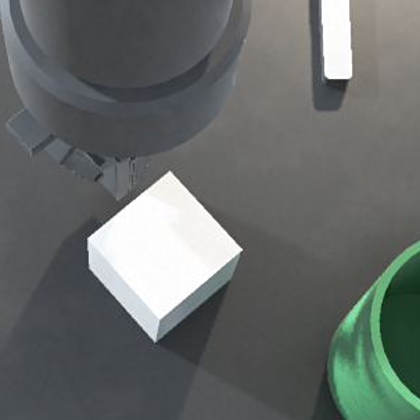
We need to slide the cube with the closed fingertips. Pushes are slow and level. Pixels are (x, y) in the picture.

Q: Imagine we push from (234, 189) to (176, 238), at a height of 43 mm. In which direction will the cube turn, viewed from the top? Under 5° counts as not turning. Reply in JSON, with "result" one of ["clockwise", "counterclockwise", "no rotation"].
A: {"result": "no rotation"}
